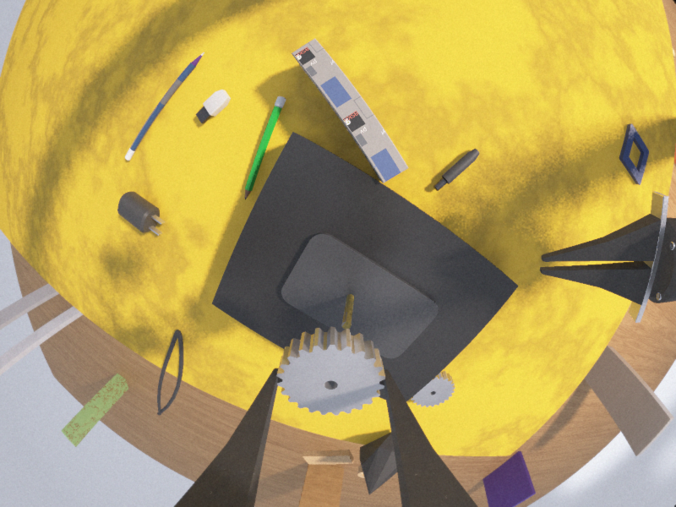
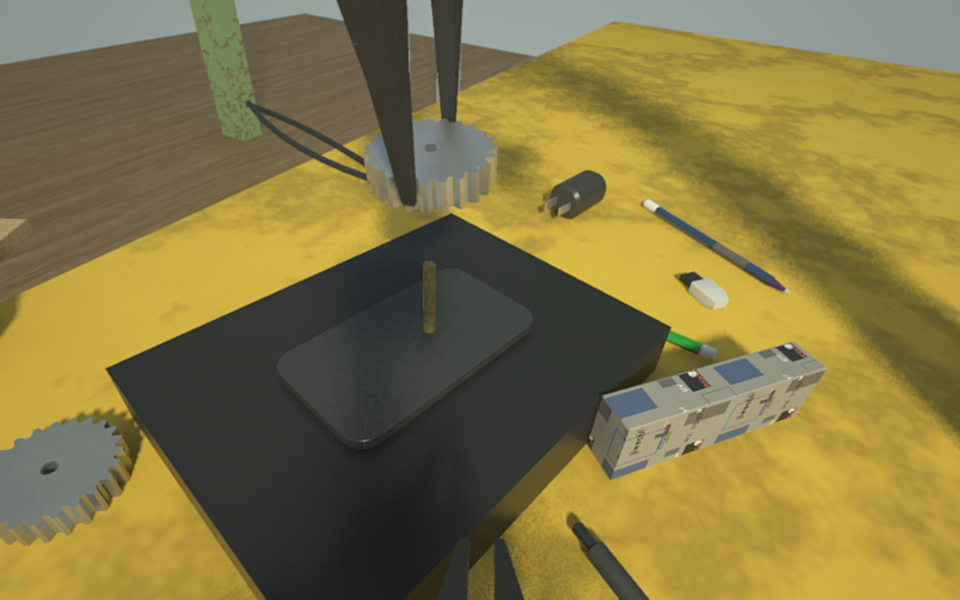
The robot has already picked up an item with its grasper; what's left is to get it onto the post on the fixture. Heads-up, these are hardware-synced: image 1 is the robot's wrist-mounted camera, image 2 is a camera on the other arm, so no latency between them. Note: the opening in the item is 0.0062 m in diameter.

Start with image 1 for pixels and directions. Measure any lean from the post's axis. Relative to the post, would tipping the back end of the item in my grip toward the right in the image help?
No
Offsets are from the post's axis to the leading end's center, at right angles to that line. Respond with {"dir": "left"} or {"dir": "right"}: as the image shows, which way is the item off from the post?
{"dir": "left"}
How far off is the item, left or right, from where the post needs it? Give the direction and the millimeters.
4.2 mm left
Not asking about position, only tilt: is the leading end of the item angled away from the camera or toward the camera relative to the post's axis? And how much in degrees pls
Toward, 1°
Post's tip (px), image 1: (346, 325)
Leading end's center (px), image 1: (331, 366)
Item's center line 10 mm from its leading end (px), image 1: (331, 381)
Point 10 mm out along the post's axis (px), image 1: (344, 334)
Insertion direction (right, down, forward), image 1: [0.13, -0.31, 0.94]
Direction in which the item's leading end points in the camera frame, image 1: [0.02, -0.35, 0.94]
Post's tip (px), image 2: (429, 264)
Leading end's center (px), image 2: (432, 177)
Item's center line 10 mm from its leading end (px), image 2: (431, 153)
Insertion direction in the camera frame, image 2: [-0.06, 0.79, 0.62]
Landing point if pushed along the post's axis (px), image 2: (432, 259)
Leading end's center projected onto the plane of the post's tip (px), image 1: (339, 324)
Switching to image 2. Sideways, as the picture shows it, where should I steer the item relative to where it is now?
Further left
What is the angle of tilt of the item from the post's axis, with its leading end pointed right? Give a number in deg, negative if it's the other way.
4
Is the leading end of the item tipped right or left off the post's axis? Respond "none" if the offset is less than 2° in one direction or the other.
Right
